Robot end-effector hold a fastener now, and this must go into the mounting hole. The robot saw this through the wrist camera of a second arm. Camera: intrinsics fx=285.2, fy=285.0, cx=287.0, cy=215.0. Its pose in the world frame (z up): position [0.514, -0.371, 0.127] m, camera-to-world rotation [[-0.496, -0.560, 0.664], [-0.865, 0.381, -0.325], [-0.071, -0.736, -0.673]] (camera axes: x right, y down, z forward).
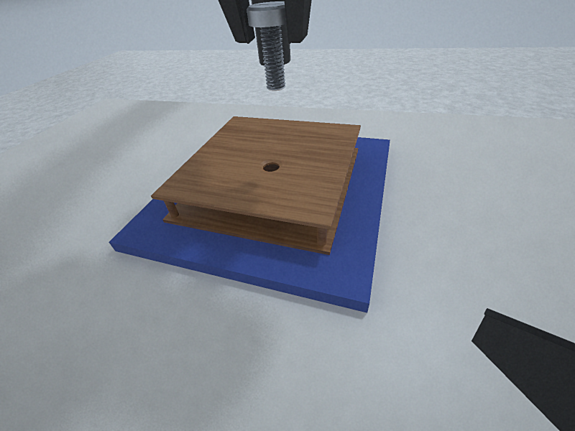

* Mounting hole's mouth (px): (270, 165)
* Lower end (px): (276, 87)
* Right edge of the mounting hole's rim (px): (279, 164)
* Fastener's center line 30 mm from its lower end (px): (269, 16)
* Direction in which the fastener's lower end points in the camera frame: [0.07, 0.74, 0.67]
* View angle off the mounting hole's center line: 58°
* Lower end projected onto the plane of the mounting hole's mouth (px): (283, 167)
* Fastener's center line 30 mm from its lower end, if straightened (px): (269, 16)
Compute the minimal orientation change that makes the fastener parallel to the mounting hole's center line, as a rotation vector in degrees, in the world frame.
[0, 0, 0]
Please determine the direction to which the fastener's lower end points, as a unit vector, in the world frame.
[0.00, 0.00, -1.00]
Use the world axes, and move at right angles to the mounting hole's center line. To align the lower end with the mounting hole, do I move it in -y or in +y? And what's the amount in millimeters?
+y, 5.3 mm
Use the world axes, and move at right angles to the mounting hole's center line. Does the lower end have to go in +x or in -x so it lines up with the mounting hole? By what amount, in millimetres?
+x, 7.0 mm
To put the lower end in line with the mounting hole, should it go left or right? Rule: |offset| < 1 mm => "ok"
Left
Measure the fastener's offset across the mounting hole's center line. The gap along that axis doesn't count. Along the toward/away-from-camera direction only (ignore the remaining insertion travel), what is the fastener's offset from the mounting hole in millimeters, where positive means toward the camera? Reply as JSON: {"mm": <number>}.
{"mm": 4.1}
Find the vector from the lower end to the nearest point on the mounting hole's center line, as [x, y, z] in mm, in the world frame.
[7.0, 5.3, 0.0]
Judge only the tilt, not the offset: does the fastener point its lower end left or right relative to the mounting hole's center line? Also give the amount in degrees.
0°
